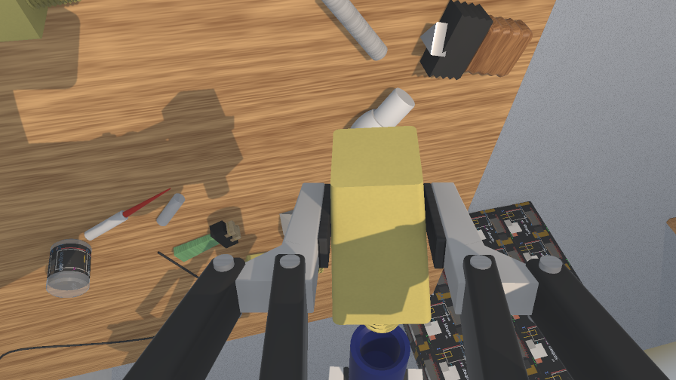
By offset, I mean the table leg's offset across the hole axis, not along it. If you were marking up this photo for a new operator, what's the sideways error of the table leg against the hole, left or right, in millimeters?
Left, 1 mm
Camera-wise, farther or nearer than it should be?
Farther
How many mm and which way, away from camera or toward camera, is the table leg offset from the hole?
1 mm away from the camera.
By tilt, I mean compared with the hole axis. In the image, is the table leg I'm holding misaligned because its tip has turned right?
Yes
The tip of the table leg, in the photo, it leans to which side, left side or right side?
right
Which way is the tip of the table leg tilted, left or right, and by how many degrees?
Right, 5 degrees
